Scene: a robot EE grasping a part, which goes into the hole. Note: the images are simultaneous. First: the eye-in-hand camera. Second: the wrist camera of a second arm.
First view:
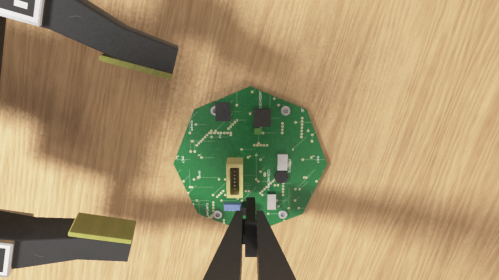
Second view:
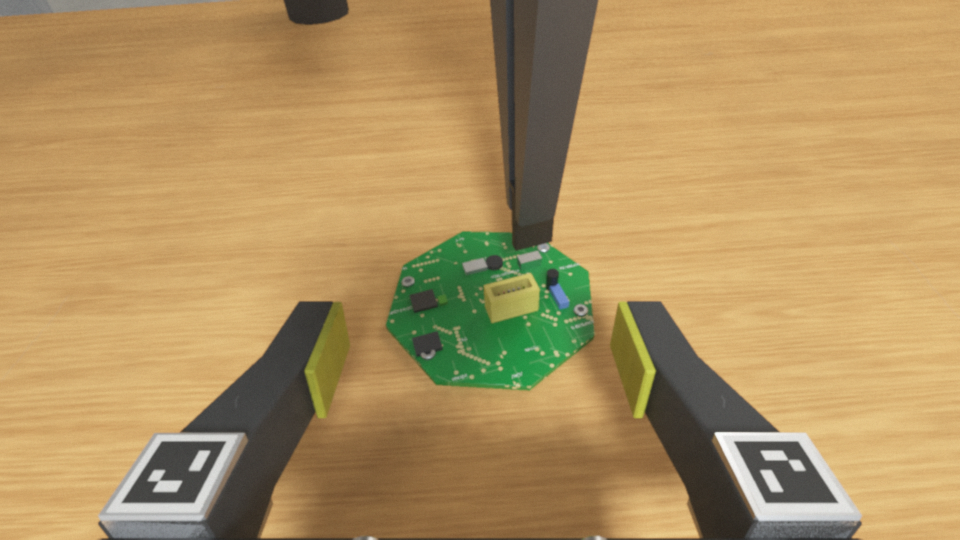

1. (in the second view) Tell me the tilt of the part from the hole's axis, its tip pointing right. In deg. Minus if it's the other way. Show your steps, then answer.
Tip at (532, 243)
10 mm back along its center line: (532, 222)
If it were straight, that would be at (532, 222)
The difference has a component of 0.0 px right
At about 2.75 px/mm, that's 0.0 / 2.75 = 0.0 mm
Its rear end leans asin(0.0 / 10) = 0° that way
Answer: 0
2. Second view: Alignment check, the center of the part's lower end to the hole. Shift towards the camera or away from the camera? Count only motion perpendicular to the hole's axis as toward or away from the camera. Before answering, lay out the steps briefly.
The second view: tip at (532, 243), hole at (511, 287)
The first view: tip at (250, 210), hole at (234, 181)
Let g be the gap along the axis, d the offset away from the second view's camera, and s the offset to the right in the second view
s ≈ 7.6 mm
In the second view it looks 16.7 mm out along the axis: 0.67 g + 0.74 d - 0.02 s = 16.7
In the first view it looks 9.9 mm across the axis (right is positive): 0.97 d - 0.25 s = 9.9
Solving: g = 11.7 mm, d = 12.2 mm
Answer: Towards
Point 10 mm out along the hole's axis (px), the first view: (233, 188)
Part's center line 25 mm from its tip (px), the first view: (250, 235)
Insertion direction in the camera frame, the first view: [0.00, -0.24, 0.97]
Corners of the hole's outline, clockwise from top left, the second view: (489, 287), (528, 277), (532, 286), (494, 297)
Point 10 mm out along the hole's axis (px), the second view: (511, 268)
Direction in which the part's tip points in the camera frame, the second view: [0.05, 0.70, 0.71]
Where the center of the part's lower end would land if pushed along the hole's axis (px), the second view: (531, 264)
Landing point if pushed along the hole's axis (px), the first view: (250, 201)
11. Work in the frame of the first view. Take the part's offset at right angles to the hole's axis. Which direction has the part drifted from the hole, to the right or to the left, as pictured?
It has drifted to the right.
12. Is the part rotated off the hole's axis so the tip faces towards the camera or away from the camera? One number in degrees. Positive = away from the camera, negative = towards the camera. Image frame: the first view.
0
